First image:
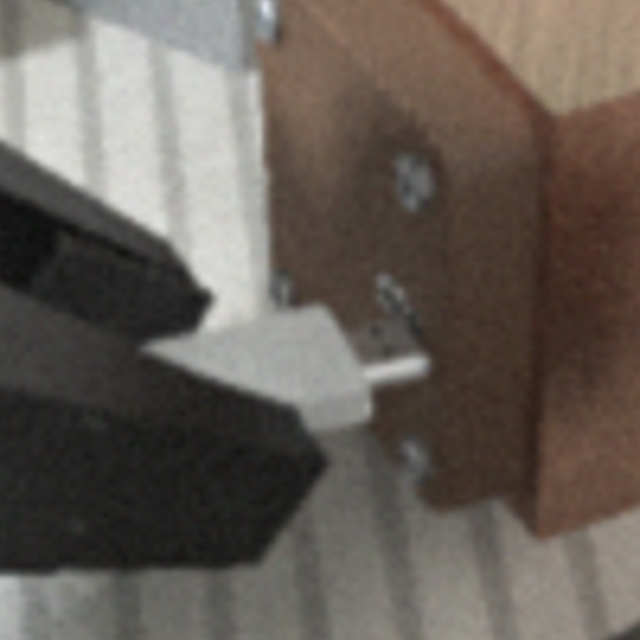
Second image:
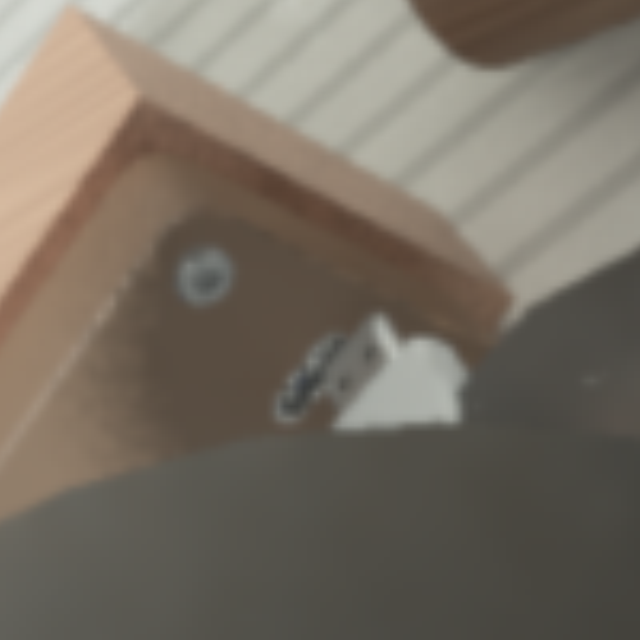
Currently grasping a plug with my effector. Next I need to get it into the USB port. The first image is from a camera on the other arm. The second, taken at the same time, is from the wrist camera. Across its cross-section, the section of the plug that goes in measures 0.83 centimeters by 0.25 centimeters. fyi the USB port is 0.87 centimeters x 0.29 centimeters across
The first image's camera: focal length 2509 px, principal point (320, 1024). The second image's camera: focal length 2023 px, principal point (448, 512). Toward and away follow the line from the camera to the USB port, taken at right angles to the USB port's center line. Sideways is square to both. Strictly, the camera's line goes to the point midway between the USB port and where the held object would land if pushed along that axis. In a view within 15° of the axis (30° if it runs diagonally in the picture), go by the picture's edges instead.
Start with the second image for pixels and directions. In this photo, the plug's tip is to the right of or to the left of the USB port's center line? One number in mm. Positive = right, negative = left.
+4.5
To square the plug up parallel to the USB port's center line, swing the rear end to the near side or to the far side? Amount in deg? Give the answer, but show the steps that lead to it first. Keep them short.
Leading end at (353, 347)
10 mm back along its center line: (395, 423)
If it were straight, that would be at (403, 412)
The difference has a component of 3.9 px to the far side
At about 8.12 px/mm, that's 3.9 / 8.12 = 0.5 mm
Its rear end leans asin(0.5 / 10) = 3° that way, so its leading end points to the near side
Answer: 3° to the near side
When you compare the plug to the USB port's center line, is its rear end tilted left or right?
left
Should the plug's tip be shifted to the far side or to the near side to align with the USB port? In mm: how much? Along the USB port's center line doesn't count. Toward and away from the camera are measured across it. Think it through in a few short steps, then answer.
The second image: leading end at (353, 347), USB port at (311, 377)
The first image: leading end at (414, 345), USB port at (400, 308)
Let g be the gap along the axis, d the offset away from the second image's camera, and s the offset to the right in the second image
s ≈ 4.5 mm
In the second image it looks 0.0 mm out along the axis: 0.69 g + 0.72 d - 0.01 s = 0.0
In the first image it looks -0.4 mm out along the axis: 0.93 g + 0.31 d - 0.18 s = -0.4
Solving: g = 0.6 mm, d = -0.5 mm
Answer: 0.5 mm to the far side
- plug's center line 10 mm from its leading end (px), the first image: (317, 368)
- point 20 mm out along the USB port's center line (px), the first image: (213, 366)
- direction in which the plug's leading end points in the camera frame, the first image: [0.95, -0.27, 0.17]
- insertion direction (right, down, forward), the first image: [0.91, -0.35, 0.24]
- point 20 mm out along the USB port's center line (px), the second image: (412, 514)
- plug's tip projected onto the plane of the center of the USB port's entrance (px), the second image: (350, 344)
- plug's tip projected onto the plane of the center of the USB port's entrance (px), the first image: (420, 343)
